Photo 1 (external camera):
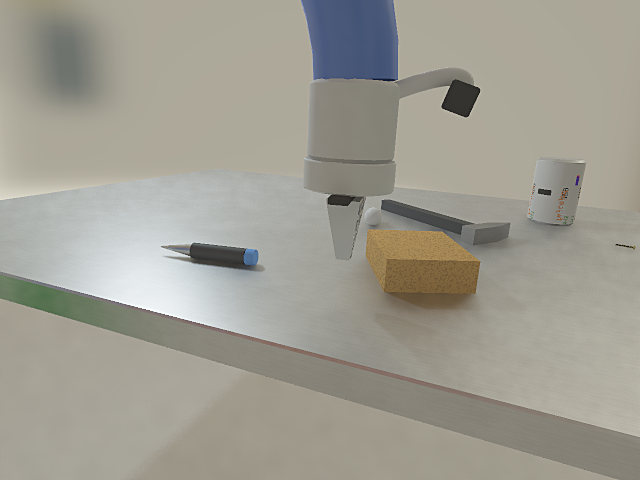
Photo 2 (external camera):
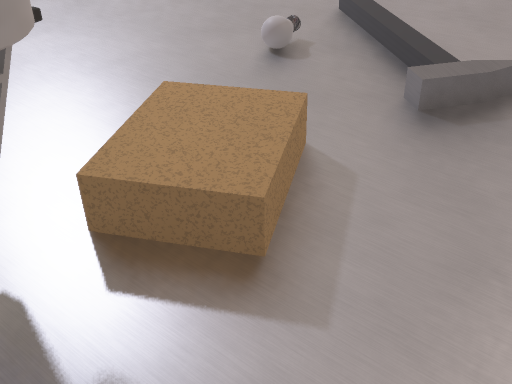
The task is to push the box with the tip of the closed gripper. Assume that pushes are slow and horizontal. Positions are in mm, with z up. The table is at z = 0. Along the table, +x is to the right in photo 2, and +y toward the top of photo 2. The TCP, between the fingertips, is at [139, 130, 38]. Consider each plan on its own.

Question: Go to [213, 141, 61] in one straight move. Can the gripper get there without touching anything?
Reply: Yes

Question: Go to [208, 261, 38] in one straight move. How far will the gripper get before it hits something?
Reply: All the way

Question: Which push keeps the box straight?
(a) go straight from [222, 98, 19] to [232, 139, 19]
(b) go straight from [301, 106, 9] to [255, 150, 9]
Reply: (a)
